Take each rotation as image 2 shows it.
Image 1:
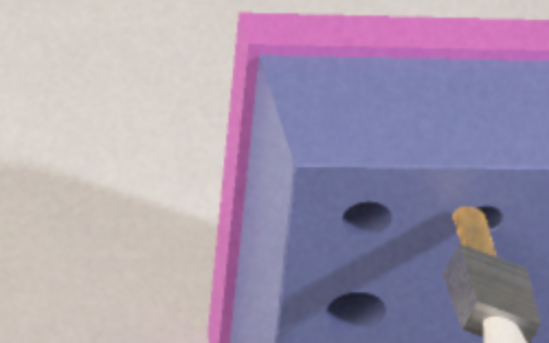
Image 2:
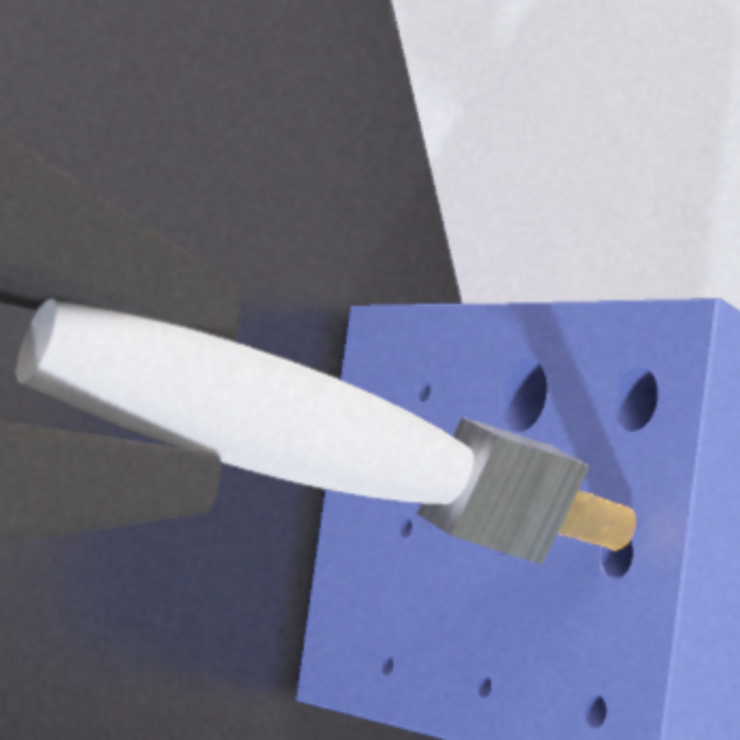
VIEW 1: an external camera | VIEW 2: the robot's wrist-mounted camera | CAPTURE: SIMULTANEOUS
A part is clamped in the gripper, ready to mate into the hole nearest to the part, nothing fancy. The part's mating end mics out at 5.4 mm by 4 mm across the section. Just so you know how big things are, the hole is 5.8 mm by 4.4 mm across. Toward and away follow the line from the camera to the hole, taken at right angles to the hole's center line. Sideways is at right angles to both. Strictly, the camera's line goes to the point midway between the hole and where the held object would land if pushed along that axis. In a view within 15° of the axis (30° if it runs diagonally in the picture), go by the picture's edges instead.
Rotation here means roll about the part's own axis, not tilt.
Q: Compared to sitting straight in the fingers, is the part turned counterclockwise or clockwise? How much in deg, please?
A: 20° clockwise
